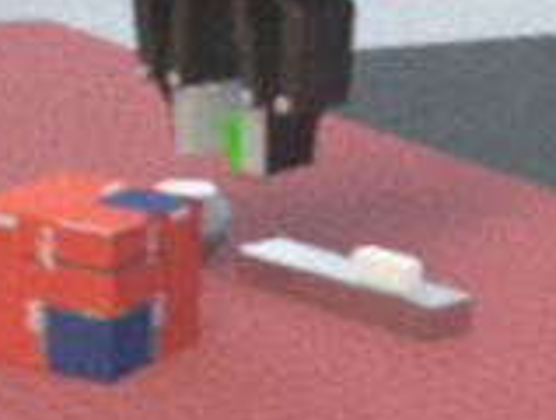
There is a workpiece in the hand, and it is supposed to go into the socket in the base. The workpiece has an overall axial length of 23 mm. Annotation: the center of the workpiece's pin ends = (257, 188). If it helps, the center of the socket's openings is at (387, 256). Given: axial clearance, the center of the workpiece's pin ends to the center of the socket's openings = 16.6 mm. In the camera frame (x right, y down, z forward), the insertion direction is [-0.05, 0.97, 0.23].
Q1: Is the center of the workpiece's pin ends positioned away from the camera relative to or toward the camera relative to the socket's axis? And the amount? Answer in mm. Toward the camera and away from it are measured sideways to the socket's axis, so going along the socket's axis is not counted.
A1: Can't tell exactly from this view: probably between 8.0 mm away and 26.0 mm away. A closer look or another angle would help.

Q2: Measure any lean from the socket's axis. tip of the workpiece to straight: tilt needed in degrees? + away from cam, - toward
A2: +10°

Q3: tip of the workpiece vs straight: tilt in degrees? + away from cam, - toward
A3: -10°

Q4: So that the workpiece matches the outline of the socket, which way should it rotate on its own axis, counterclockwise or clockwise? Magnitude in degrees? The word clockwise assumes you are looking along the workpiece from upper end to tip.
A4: Unclear from this view: probably between 15° clockwise and 19° counterclockwise. A closer look or another angle would help.

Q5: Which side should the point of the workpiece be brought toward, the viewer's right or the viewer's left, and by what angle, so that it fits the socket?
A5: The viewer's left, 12°
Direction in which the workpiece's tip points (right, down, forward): [0.17, 0.98, 0.08]
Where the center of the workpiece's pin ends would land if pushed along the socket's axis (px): (256, 240)
